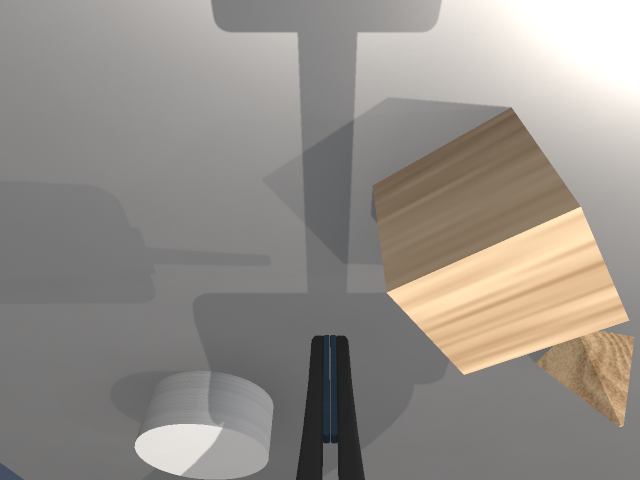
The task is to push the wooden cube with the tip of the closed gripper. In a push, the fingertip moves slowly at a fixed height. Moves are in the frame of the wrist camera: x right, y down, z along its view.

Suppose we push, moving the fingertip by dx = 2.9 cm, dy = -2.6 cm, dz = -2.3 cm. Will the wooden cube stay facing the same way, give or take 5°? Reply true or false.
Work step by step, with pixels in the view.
The push goes from (329, 339) to (438, 265).
In the view, it goes mostly right.
The center of mass is at (486, 245). Projected to the push's height, it's at (498, 275).
The push's line passes above the center of mass.
Pushing right, above the center of mass, turns it clockwise.
Answer: false
